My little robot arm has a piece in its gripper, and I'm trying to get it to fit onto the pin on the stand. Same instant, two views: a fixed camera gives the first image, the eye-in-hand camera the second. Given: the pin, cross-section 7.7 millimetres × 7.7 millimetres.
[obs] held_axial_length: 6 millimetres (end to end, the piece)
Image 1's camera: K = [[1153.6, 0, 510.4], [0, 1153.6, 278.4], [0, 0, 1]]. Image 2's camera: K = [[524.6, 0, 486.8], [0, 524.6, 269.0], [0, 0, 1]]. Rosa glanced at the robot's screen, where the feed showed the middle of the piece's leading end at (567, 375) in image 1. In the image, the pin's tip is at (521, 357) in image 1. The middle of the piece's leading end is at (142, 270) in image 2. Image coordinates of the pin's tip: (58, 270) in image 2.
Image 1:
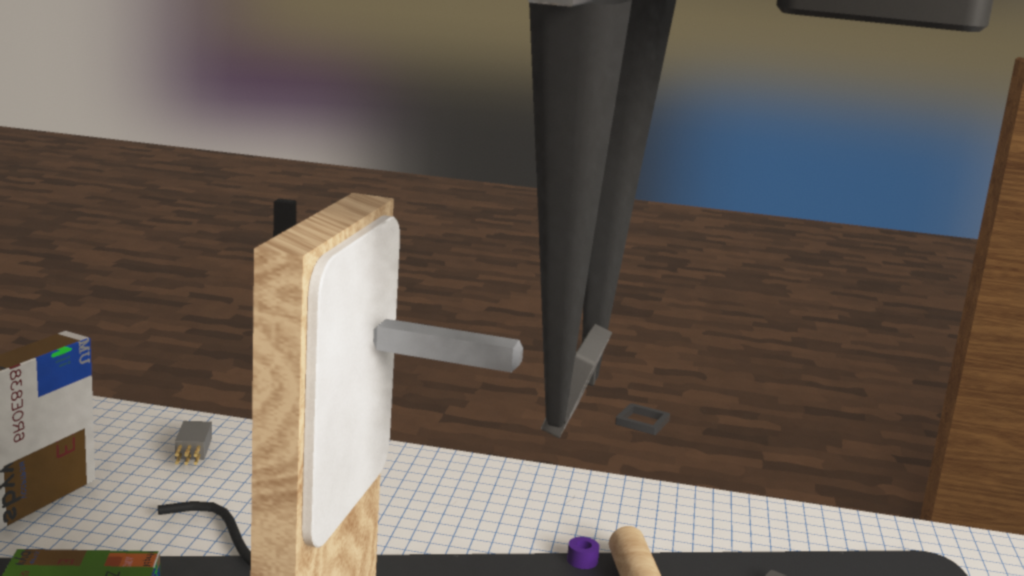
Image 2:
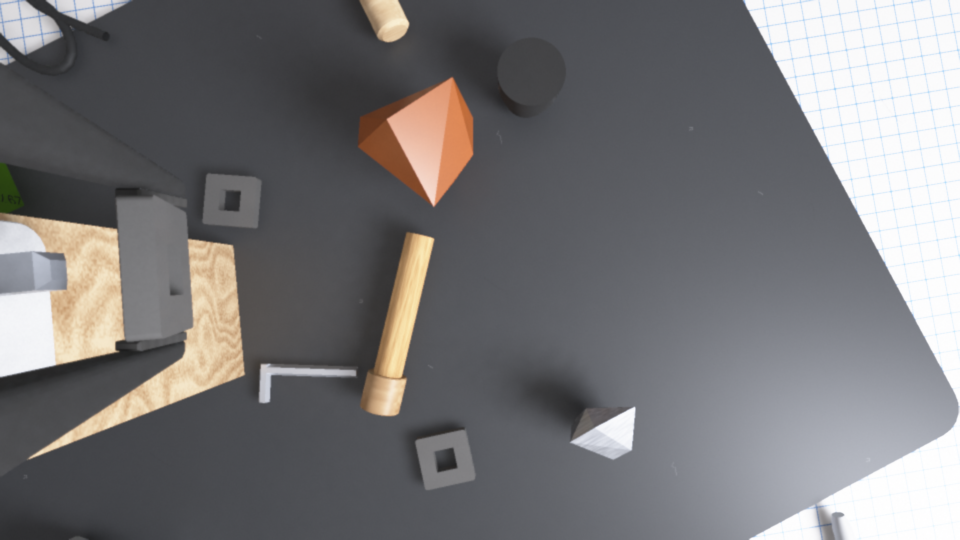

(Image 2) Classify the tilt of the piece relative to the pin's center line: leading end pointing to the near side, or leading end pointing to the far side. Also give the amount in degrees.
18° to the near side

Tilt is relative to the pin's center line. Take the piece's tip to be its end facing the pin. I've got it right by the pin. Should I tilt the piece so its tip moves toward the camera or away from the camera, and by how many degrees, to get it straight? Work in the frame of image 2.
Tip away from the camera, 18°

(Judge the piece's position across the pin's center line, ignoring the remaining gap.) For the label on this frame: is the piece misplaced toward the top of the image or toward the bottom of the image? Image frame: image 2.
Bottom

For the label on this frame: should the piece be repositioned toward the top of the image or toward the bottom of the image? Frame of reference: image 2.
Top

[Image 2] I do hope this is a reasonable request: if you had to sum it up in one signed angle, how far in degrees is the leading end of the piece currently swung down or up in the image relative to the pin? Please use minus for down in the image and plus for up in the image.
+3°

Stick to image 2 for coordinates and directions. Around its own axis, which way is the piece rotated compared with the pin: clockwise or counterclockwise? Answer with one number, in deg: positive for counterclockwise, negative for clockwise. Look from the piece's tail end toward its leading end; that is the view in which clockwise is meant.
1

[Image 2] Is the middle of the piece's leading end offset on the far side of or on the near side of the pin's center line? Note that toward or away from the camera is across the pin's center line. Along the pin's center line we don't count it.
far side

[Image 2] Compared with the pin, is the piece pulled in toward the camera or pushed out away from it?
Pushed out
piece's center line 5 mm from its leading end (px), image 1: (582, 382)
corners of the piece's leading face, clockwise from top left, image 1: (594, 322), (560, 395), (539, 430), (575, 353)
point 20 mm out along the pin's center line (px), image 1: (586, 367)
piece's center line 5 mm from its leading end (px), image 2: (169, 268)
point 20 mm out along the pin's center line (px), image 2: (157, 260)
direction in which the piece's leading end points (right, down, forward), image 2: [-0.95, 0.06, -0.31]
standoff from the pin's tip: 15 mm
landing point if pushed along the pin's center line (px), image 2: (70, 277)
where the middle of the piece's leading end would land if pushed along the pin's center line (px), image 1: (519, 367)
